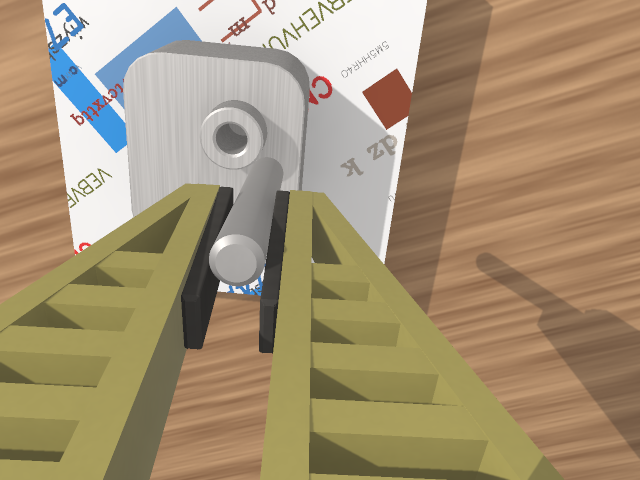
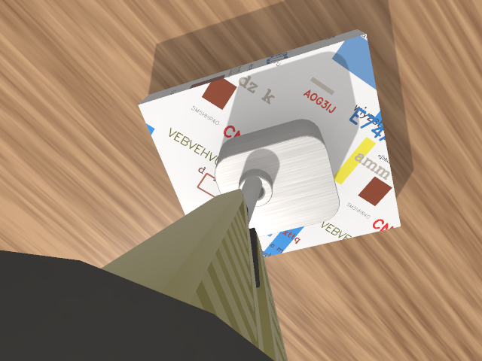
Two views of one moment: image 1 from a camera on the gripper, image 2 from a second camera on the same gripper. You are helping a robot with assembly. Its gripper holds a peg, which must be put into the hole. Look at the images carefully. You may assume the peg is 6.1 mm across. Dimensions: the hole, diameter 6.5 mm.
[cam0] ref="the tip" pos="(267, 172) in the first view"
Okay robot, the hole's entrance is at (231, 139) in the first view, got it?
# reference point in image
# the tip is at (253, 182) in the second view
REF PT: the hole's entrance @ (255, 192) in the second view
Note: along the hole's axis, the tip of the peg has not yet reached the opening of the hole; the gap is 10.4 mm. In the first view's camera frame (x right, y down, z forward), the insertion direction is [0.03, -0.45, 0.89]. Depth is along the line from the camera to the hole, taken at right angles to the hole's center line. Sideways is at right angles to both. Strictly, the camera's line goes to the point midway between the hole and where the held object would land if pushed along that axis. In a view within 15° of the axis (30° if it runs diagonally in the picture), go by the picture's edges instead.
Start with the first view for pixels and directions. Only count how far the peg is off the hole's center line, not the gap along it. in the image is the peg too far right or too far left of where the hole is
too far right
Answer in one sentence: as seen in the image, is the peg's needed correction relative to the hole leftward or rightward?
Its needed correction is leftward.
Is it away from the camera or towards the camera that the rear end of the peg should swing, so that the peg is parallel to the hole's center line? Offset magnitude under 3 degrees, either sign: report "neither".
Away
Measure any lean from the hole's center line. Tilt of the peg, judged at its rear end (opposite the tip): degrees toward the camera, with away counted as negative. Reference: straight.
8°
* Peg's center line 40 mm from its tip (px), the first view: (243, 241)
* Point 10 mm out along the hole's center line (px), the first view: (221, 155)
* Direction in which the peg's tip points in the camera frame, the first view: [-0.02, -0.32, 0.95]
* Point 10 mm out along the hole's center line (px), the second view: (254, 205)
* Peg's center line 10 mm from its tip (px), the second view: (248, 196)
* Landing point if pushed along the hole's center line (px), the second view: (254, 170)
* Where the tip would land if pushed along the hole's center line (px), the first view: (273, 155)
